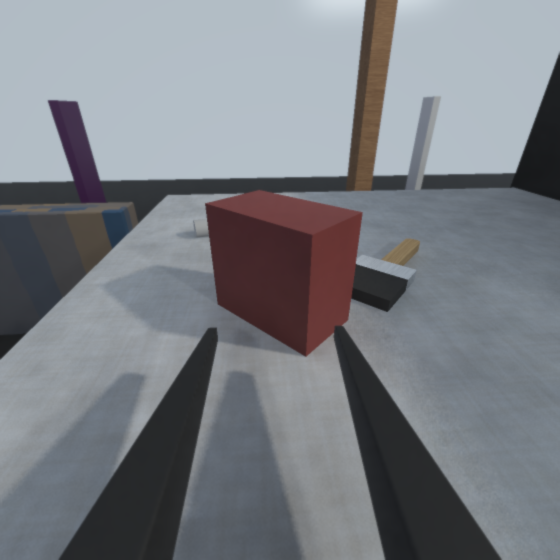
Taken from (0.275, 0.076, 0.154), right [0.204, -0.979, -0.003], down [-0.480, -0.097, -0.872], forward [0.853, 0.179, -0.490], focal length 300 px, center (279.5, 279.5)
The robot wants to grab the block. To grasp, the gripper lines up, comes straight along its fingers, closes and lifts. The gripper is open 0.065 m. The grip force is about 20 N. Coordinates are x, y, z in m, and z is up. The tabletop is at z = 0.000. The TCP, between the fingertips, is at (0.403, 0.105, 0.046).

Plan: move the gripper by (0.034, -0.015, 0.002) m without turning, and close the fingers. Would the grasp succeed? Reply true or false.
false
